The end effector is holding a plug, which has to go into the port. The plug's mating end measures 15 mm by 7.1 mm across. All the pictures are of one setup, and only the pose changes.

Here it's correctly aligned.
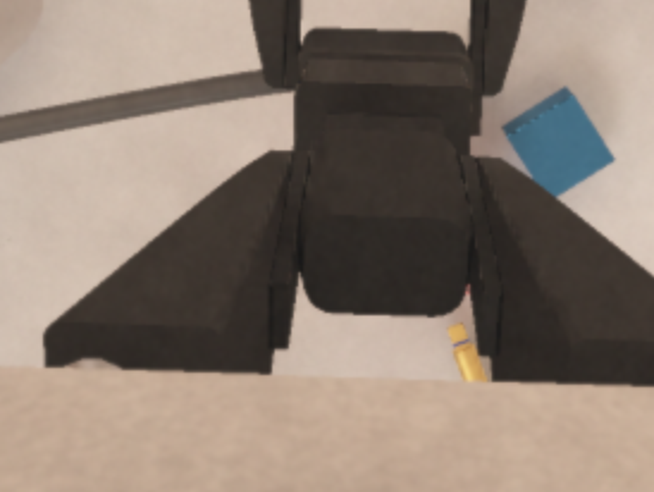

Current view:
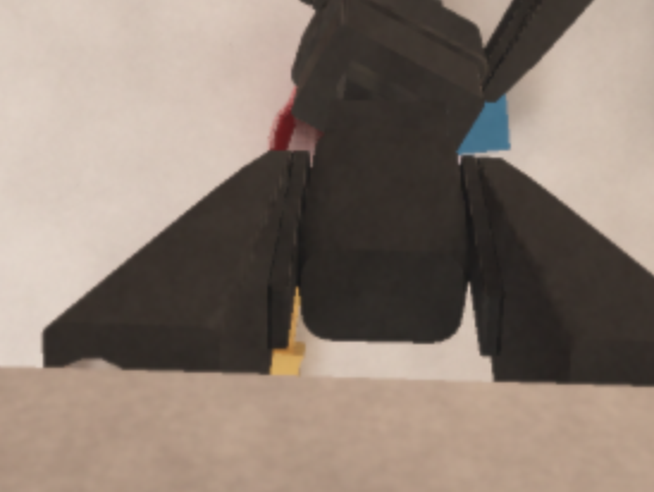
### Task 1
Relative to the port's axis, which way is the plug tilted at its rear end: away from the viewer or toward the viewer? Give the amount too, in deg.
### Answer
1° away

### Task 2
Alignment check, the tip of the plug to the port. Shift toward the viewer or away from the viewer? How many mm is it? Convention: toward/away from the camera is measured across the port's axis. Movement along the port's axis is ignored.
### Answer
0 mm

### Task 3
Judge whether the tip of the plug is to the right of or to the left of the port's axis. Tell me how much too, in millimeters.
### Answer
0 mm

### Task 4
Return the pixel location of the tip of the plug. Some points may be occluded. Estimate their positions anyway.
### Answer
(386, 125)

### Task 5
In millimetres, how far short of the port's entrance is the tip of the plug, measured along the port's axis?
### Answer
7 mm

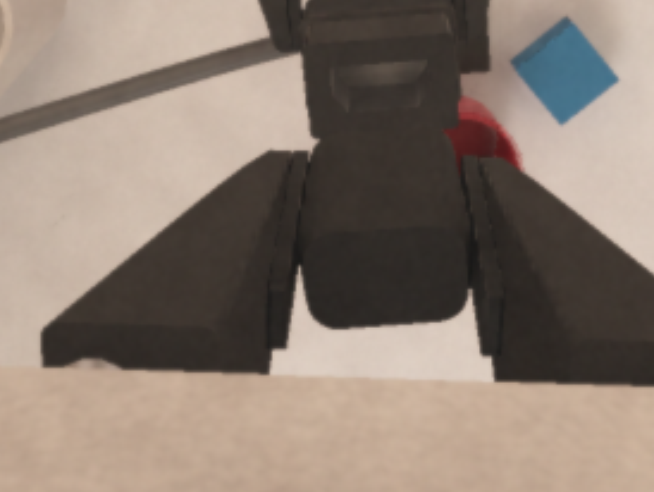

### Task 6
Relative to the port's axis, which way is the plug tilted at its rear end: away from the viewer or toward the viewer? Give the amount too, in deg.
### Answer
0°

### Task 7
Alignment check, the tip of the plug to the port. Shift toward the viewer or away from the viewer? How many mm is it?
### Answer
0 mm

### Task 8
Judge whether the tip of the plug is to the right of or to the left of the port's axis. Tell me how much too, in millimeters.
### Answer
0 mm

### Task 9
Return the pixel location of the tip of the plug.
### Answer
(382, 135)

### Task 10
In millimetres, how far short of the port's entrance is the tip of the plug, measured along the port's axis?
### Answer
24 mm
